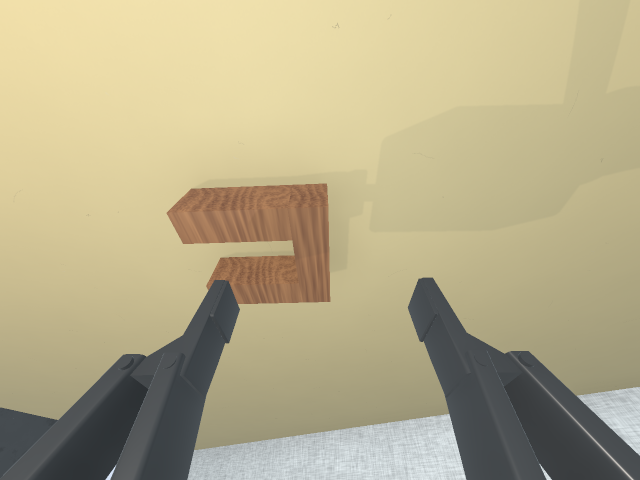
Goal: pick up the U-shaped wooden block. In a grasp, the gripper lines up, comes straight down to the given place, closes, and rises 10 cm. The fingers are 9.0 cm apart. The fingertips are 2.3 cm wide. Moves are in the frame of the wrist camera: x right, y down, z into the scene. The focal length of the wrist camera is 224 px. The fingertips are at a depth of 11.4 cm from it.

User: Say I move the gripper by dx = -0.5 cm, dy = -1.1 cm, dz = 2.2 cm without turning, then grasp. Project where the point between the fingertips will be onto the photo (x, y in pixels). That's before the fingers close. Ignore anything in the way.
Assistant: (315, 267)

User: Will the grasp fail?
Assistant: Yes

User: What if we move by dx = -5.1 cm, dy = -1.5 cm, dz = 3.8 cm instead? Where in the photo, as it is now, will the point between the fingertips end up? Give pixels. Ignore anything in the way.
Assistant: (246, 258)

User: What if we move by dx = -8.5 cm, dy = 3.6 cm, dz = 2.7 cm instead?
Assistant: (187, 341)
